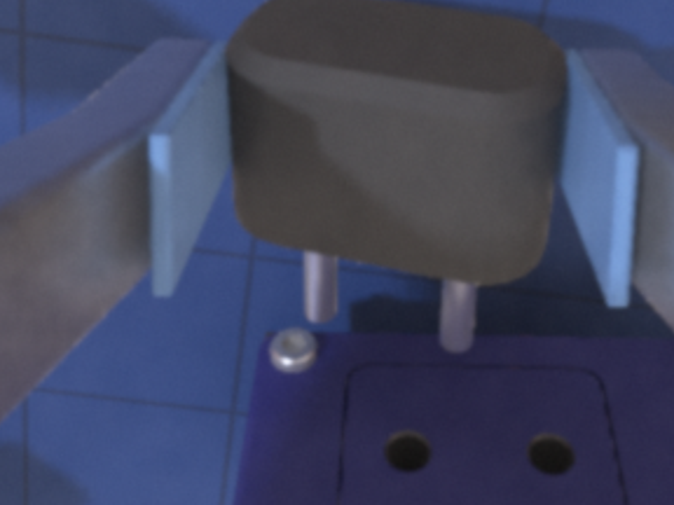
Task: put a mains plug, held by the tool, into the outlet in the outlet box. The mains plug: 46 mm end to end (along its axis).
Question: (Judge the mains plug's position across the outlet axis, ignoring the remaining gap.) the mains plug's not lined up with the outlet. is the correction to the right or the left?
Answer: to the right
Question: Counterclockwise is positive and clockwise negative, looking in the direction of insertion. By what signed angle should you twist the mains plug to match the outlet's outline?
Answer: +13°
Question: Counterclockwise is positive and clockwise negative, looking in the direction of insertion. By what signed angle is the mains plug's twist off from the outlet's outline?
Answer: -13°
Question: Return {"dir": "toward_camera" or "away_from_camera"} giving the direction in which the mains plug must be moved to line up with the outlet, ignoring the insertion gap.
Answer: {"dir": "toward_camera"}
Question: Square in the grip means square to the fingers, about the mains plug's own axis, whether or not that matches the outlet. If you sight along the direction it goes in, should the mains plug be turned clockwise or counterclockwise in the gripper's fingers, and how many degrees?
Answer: Counterclockwise, 13 degrees
